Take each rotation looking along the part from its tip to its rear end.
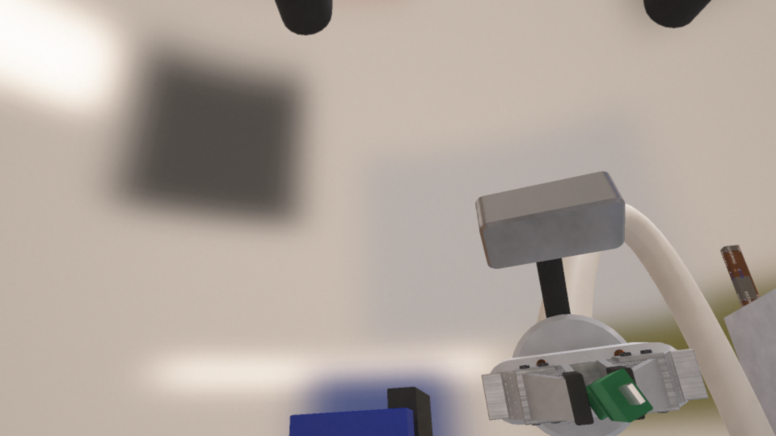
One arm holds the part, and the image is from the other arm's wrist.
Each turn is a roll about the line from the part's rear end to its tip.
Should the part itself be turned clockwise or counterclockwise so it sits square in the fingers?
clockwise
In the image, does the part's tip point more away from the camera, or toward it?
toward
